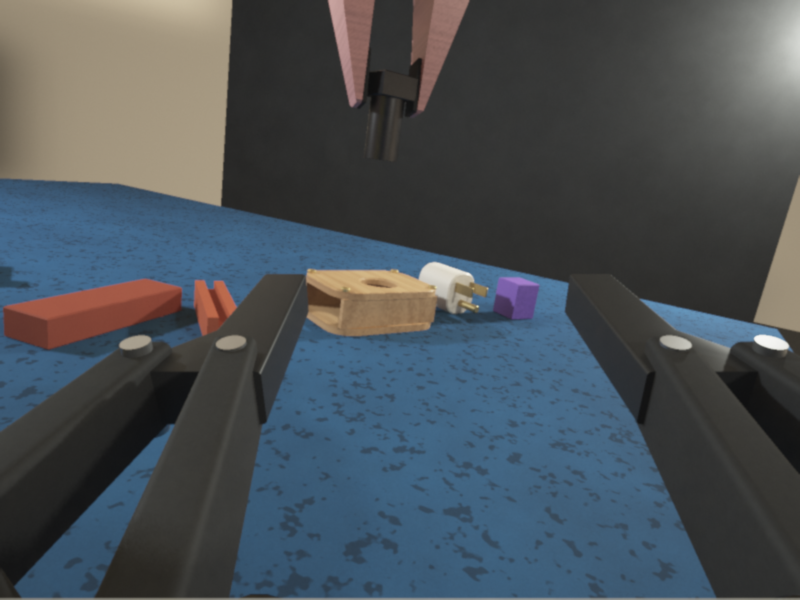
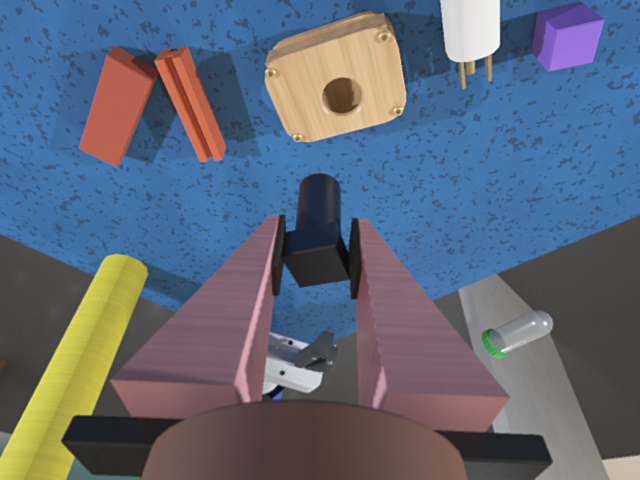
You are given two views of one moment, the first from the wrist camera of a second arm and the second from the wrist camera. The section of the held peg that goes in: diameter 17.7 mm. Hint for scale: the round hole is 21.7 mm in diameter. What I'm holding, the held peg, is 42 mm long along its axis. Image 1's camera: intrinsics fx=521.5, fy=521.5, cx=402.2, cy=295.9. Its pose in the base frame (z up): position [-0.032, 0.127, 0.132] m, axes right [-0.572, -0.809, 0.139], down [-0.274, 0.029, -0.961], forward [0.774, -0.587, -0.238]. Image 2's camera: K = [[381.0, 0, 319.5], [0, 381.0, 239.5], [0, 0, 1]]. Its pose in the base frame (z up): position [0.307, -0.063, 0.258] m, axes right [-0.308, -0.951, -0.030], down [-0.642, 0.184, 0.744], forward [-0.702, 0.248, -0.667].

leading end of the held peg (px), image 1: (380, 159)
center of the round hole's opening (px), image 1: (378, 282)
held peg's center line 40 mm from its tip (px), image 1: (390, 79)
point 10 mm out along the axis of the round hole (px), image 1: (381, 265)
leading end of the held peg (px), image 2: (319, 189)
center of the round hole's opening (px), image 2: (342, 98)
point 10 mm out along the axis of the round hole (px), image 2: (342, 108)
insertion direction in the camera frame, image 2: [0.03, -0.74, 0.67]
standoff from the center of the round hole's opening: 6.8 cm
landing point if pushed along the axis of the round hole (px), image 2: (323, 108)
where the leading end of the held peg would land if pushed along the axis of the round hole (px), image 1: (364, 283)

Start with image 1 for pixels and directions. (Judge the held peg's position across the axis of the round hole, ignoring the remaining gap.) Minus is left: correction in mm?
8 mm

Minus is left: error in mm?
-8 mm

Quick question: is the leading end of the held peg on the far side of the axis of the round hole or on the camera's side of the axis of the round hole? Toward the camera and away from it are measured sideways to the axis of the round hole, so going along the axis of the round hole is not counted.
camera's side

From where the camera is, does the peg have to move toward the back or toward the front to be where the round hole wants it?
back
